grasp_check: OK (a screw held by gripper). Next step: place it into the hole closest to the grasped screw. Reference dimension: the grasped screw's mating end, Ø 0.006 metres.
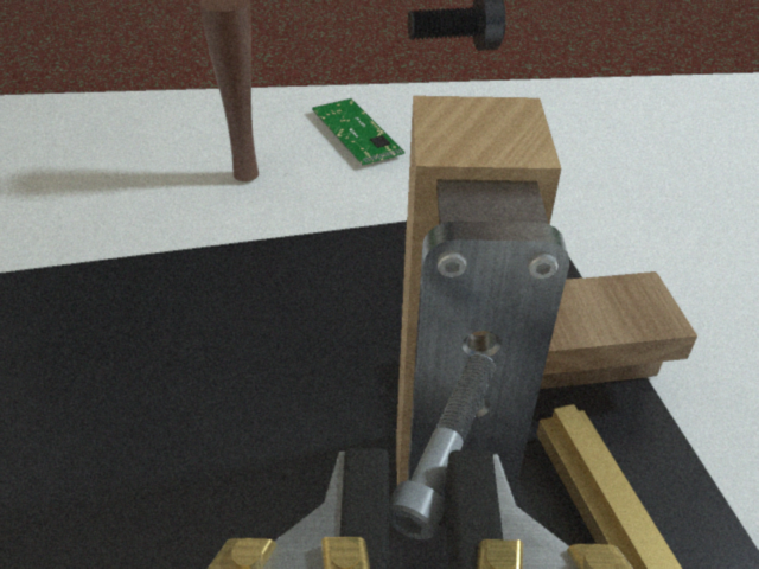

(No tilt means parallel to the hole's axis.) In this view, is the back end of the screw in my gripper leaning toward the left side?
Yes
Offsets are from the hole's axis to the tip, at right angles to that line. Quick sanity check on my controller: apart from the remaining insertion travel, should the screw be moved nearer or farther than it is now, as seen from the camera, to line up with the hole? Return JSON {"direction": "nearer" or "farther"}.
{"direction": "farther"}
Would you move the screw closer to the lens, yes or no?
No
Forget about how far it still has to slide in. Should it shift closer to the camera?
No
